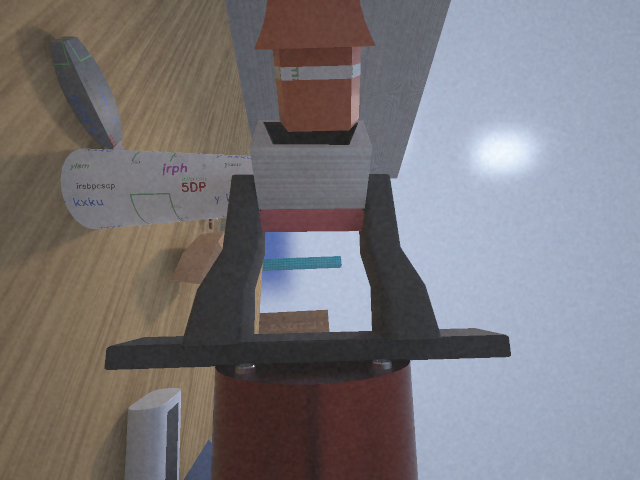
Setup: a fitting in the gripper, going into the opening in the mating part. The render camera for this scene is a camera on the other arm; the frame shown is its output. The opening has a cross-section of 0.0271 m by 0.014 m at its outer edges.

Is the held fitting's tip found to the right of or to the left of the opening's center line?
right
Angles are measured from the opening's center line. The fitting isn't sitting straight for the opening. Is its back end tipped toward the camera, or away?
Away
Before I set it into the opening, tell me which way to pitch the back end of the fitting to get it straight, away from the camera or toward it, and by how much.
Toward the camera by 10°
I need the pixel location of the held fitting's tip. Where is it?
(318,126)
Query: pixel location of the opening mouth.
(311,132)
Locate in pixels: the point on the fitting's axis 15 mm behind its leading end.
(316,65)
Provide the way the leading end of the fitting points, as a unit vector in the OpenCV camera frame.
[0.02, 0.85, 0.52]
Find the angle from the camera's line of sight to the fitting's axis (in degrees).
78
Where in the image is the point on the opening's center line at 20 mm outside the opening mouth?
(310,51)
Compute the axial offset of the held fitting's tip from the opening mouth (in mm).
1.6
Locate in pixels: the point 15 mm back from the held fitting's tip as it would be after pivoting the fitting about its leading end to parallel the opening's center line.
(319,67)
